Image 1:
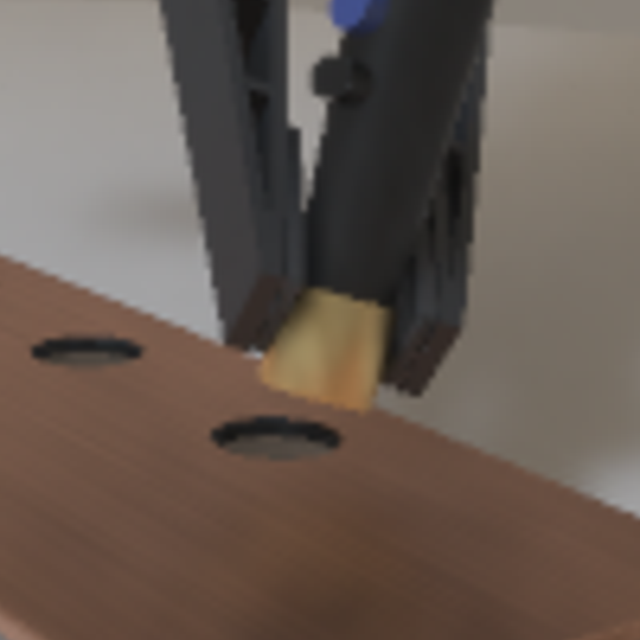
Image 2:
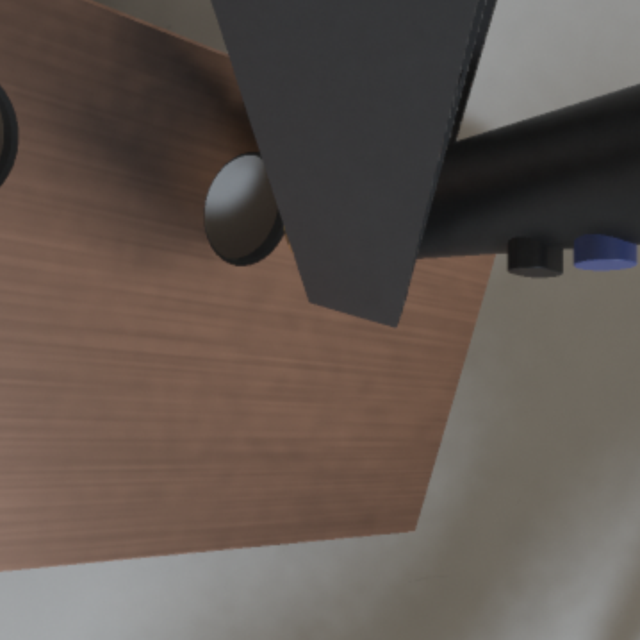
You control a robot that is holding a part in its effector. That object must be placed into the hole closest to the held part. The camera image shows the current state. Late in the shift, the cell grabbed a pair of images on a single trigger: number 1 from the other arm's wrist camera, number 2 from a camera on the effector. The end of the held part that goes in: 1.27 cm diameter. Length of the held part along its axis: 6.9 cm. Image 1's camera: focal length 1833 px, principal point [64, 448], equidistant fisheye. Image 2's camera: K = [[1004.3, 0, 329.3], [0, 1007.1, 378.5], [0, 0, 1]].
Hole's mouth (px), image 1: [276, 437]
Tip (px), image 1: [314, 396]
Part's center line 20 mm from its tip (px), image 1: [364, 214]
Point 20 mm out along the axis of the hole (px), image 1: [281, 259]
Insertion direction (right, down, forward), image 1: [0.01, 0.95, 0.32]
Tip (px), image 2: [317, 226]
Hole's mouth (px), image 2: [249, 209]
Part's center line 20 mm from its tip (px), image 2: [441, 203]
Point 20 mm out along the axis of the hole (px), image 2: [362, 243]
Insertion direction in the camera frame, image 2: [-0.70, -0.30, 0.65]
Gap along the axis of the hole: 6.3 mm
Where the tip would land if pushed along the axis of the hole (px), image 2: [284, 216]
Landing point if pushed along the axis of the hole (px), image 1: [312, 452]

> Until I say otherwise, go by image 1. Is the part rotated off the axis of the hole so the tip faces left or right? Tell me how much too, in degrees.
14° left

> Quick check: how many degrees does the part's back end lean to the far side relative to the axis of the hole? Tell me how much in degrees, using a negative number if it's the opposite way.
+13

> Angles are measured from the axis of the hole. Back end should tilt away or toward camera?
toward

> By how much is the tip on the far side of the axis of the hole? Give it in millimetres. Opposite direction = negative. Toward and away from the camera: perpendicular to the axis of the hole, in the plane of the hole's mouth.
-4.8

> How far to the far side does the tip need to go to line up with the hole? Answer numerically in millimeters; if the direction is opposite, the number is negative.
+4.8

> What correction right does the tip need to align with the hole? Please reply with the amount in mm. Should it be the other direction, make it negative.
-4.0

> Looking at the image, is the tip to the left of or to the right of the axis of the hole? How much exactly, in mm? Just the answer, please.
4.0 mm right
